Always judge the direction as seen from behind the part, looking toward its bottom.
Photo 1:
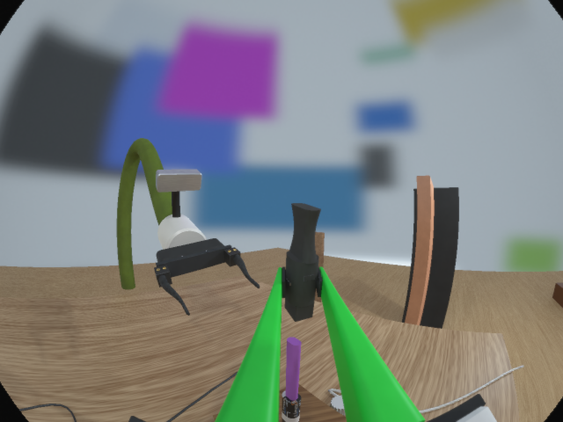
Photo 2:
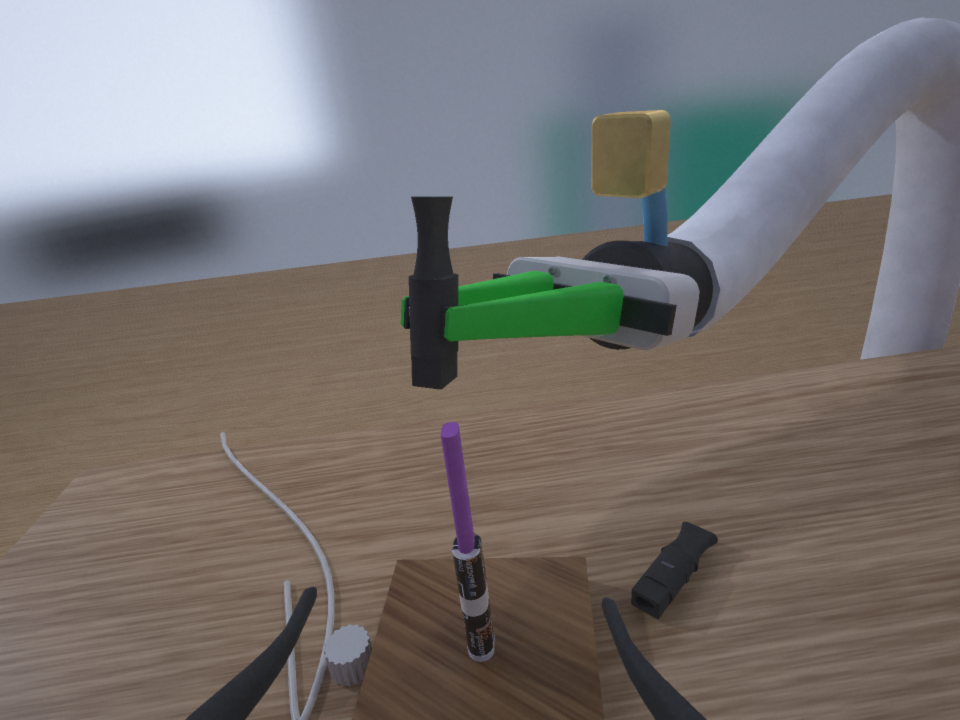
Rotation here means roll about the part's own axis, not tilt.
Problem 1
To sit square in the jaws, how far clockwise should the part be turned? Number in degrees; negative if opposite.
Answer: 23

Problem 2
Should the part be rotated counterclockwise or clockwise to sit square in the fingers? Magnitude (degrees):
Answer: 23° clockwise
